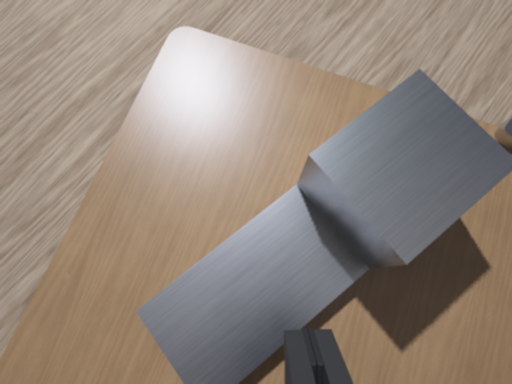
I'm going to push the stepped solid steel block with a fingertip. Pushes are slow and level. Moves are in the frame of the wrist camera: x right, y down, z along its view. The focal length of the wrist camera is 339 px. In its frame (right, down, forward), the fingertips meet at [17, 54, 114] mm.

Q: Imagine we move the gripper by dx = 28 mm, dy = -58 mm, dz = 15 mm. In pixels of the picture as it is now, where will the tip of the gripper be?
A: [374, 183]

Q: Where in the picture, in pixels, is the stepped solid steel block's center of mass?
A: [355, 206]

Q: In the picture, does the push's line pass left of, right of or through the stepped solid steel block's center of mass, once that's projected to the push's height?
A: Through it

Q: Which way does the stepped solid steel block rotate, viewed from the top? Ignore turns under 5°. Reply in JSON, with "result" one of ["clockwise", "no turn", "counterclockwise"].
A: {"result": "no turn"}

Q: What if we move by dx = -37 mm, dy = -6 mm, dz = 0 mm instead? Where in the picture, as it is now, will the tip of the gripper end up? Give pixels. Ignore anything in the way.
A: [195, 335]

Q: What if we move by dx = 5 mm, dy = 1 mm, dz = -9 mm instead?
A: [327, 372]

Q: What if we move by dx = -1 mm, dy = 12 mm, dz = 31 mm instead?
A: [294, 348]

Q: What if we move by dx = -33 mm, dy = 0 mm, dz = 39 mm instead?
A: [221, 312]

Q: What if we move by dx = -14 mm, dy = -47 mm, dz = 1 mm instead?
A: [266, 213]
